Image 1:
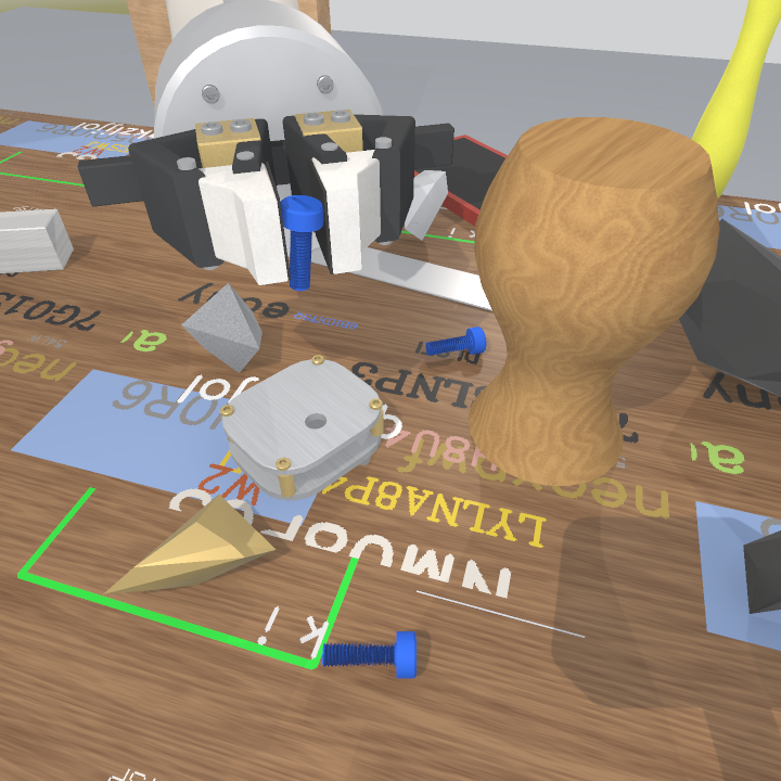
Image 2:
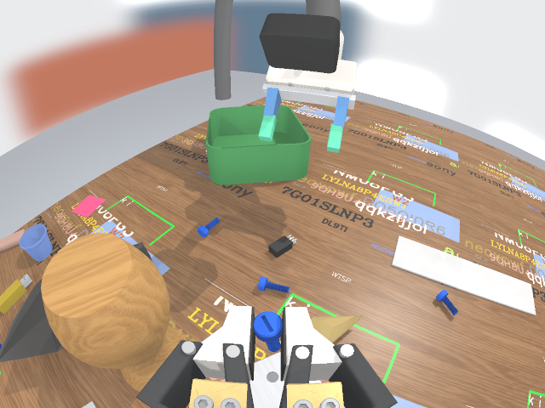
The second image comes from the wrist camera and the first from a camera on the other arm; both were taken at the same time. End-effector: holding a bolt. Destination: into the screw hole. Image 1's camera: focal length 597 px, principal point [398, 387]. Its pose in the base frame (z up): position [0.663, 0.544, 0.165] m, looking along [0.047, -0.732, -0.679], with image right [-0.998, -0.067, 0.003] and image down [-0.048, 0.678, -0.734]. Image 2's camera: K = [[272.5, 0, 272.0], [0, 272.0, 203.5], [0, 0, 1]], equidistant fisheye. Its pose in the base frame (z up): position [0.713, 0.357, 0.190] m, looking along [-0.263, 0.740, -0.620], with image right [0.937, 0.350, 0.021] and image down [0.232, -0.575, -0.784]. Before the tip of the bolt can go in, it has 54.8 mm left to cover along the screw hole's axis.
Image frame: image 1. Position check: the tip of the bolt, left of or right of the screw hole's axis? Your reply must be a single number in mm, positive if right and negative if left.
0.4

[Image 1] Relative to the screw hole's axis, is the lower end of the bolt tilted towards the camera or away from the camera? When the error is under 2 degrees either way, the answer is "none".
none

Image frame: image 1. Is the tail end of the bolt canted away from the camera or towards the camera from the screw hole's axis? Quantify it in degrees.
away, 1 degree

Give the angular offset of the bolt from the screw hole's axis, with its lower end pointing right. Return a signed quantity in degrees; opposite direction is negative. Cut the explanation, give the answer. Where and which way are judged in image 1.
-8

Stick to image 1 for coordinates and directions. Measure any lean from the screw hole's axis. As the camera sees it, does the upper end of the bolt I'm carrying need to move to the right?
No
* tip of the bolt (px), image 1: [299, 285]
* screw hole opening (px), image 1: [315, 421]
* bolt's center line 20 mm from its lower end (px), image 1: [301, 219]
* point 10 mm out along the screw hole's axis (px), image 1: [313, 400]
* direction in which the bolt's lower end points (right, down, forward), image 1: [-0.13, 0.76, 0.64]
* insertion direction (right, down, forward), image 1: [0.00, 0.73, 0.68]
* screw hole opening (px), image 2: [272, 377]
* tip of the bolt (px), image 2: [274, 346]
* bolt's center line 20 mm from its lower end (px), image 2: [268, 328]
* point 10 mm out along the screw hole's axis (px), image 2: [272, 372]
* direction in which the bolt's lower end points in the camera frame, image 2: [0.12, 0.78, 0.62]
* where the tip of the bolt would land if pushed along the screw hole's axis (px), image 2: [271, 377]
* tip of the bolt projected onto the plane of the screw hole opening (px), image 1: [316, 420]
